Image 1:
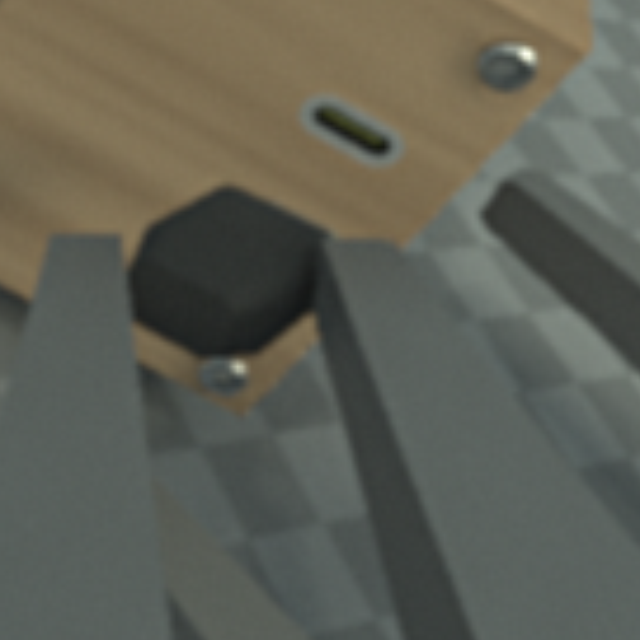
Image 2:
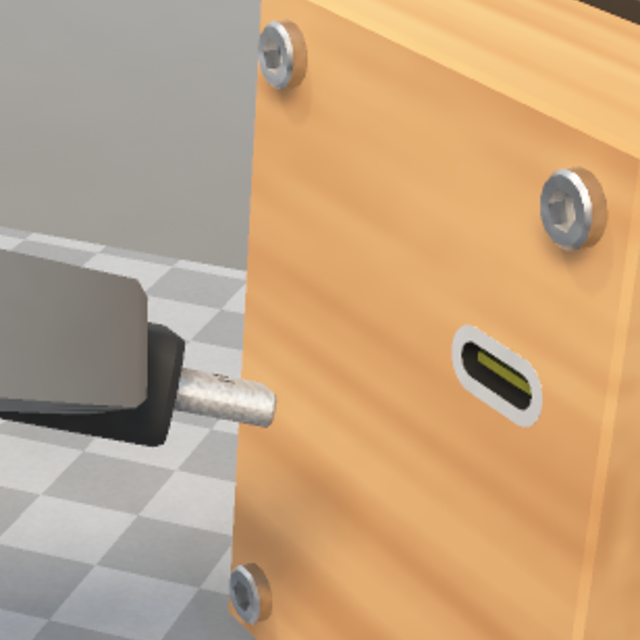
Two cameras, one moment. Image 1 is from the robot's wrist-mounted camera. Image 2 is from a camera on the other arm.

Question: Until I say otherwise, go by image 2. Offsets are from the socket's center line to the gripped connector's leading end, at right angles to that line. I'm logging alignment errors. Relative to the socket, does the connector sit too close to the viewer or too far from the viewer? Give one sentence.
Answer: It sits too far from the viewer.
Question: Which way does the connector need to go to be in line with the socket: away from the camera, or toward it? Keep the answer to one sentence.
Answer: It needs to go toward the camera.
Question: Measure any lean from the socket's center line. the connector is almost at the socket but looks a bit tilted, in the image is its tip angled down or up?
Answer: its tip is angled down.
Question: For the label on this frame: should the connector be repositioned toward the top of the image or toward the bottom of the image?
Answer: Bottom
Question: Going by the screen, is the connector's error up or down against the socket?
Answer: The error is up on the screen.
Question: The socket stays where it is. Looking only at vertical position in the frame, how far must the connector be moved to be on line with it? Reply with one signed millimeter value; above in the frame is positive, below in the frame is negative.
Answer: -1.2 mm
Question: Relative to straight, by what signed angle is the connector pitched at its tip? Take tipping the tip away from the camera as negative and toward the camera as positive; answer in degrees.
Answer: +17.7°
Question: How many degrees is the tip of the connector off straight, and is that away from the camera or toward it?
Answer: 17.7°, toward the camera
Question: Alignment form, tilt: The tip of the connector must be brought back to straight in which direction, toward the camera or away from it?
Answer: The tip must be brought back 17.7° away from the camera.
